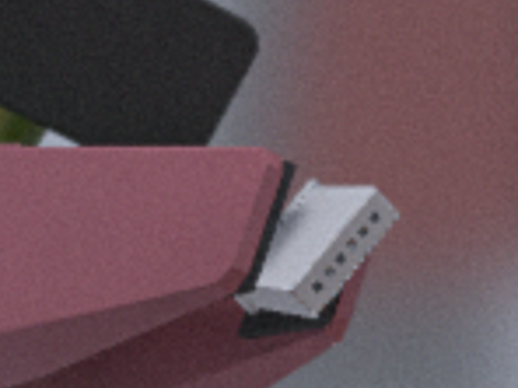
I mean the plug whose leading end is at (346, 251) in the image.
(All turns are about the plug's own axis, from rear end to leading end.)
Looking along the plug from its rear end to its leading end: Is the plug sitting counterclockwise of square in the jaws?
Yes
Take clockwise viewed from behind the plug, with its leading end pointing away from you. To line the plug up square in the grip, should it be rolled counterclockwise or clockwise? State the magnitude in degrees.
19° clockwise
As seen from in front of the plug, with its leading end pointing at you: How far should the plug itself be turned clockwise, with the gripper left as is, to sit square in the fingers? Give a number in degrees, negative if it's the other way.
-19
